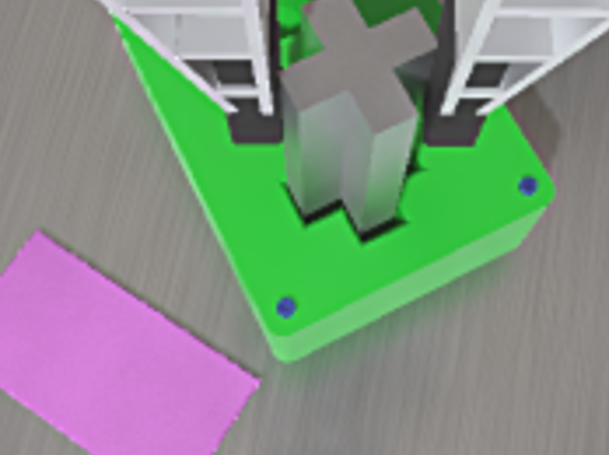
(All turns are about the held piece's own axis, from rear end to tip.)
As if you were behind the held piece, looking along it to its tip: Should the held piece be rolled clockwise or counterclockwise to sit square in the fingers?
Clockwise

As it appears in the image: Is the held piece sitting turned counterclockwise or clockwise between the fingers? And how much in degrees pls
Counterclockwise, 27.5°

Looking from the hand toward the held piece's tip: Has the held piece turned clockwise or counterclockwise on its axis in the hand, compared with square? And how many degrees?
Counterclockwise, 27.5°

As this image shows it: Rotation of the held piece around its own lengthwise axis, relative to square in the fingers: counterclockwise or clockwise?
Counterclockwise
